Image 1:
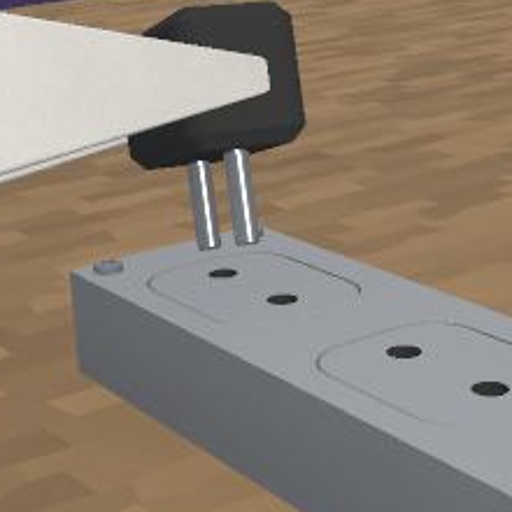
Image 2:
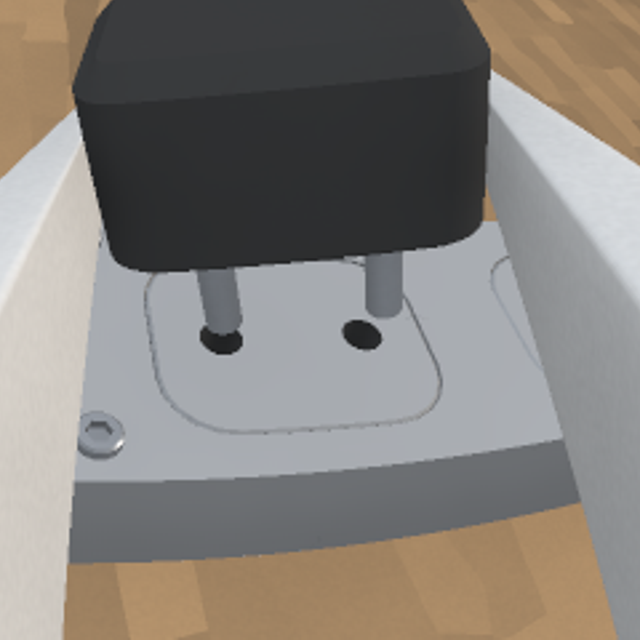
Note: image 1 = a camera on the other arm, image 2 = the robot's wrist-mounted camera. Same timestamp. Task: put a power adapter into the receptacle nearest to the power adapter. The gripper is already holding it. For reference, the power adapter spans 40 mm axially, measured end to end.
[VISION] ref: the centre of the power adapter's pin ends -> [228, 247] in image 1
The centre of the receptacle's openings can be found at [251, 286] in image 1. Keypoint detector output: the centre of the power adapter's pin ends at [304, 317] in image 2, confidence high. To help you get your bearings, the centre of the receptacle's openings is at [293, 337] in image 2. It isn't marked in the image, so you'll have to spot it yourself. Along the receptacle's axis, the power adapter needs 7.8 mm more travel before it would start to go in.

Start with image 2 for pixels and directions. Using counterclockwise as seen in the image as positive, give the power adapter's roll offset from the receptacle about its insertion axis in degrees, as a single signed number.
-11
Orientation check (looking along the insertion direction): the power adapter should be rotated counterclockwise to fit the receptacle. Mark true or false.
True
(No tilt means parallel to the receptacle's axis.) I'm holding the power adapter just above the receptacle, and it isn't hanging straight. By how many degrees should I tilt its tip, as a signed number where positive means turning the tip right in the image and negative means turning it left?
-18°
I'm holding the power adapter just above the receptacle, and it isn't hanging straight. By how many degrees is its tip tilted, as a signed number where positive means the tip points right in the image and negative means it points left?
18°
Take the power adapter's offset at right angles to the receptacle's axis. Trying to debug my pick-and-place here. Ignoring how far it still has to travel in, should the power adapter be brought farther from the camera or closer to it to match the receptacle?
Farther
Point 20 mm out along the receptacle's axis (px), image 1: [245, 178]
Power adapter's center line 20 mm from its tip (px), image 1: [213, 136]
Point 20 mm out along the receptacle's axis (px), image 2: [334, 222]
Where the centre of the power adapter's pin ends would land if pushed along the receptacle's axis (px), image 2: [289, 358]
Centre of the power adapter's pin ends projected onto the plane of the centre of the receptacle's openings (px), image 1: [230, 288]
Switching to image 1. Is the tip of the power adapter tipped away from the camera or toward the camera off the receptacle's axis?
Toward
